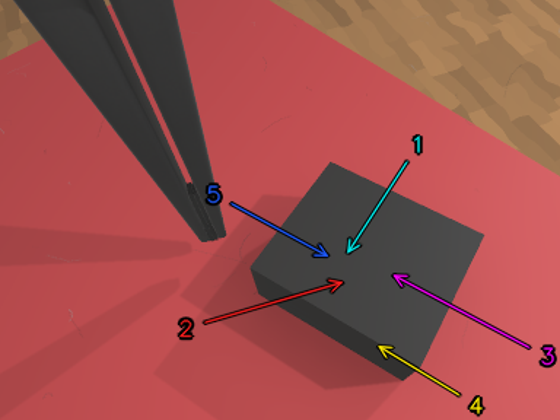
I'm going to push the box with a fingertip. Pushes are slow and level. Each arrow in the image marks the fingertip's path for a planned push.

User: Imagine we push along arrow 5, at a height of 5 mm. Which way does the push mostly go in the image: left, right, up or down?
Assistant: right

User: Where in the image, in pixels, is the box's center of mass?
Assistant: (365, 266)

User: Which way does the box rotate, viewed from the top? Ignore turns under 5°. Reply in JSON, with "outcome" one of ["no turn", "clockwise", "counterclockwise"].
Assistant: {"outcome": "no turn"}
